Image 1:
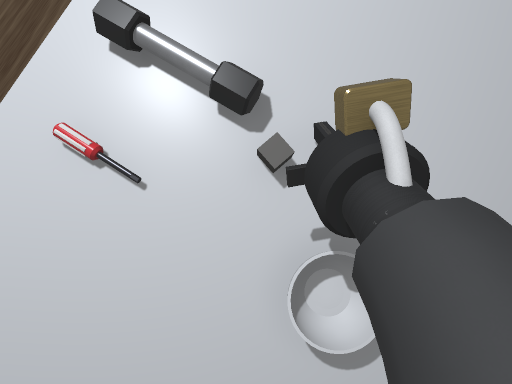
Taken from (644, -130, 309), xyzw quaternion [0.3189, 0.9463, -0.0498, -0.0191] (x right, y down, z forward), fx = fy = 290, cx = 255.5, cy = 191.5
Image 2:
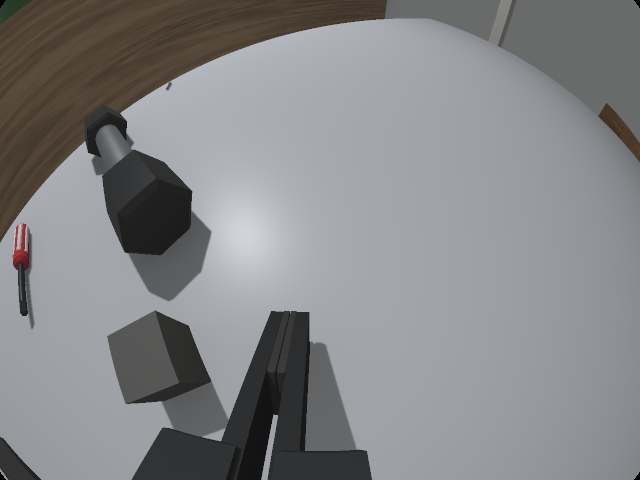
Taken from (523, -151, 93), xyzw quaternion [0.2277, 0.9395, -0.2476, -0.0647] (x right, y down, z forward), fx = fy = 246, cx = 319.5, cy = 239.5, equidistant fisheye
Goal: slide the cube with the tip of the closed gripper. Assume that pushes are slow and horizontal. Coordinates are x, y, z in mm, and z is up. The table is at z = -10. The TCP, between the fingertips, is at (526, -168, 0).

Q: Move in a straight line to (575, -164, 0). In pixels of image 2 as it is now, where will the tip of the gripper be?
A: (185, 384)

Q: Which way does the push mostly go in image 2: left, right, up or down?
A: left

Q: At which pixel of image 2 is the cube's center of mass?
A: (158, 361)

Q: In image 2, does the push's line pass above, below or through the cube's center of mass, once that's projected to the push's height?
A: Below it

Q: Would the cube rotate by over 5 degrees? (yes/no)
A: yes
